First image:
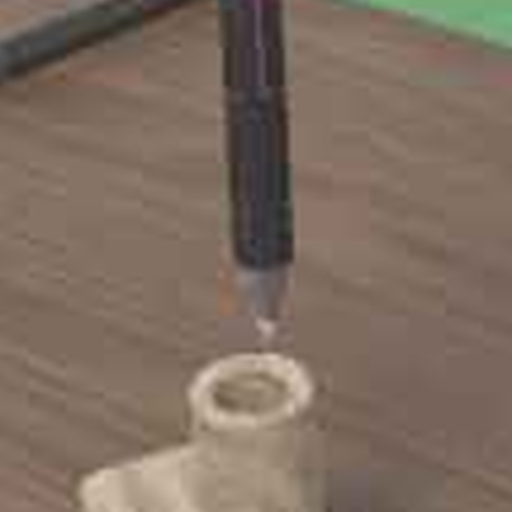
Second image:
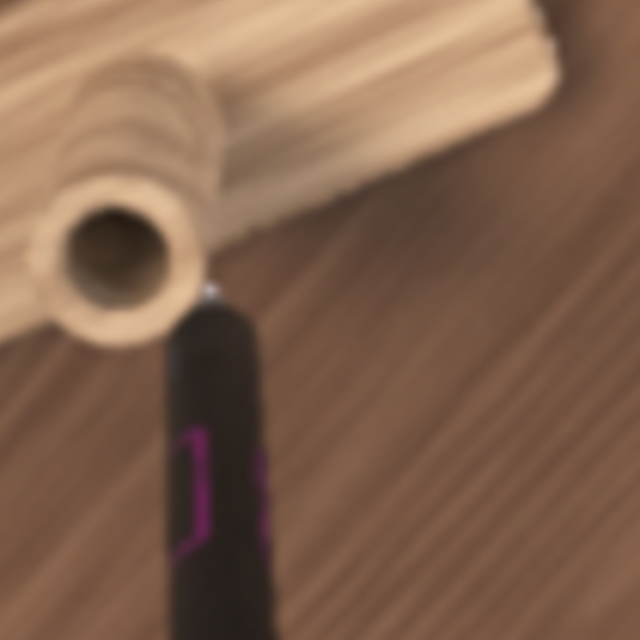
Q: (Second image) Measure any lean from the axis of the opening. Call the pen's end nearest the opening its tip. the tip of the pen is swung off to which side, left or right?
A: left
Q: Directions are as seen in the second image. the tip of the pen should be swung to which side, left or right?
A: right
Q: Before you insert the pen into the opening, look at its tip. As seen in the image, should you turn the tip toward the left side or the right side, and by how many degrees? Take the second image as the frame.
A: The right side, 4 degrees
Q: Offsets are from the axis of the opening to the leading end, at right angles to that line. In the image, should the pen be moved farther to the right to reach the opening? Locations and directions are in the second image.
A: No
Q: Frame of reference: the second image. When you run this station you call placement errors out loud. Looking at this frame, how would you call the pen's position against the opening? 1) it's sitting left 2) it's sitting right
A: 2
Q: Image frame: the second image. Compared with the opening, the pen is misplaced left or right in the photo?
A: Right
